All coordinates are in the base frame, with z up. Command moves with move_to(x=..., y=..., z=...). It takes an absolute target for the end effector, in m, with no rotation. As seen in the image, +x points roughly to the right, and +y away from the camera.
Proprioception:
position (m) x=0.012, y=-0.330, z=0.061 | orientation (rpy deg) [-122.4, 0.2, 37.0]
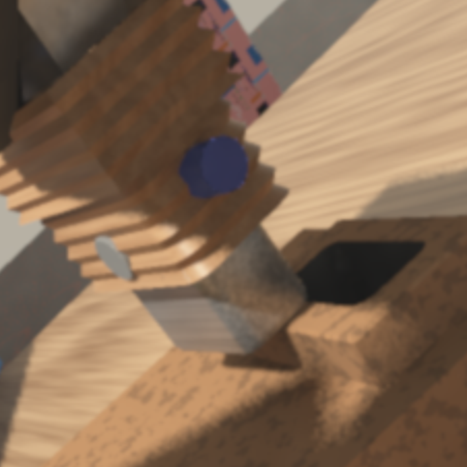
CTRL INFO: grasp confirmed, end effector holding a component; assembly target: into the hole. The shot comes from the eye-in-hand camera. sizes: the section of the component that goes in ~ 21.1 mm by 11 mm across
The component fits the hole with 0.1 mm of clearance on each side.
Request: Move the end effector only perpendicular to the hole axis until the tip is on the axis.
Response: move_to(x=0.026, y=-0.332, z=0.061)
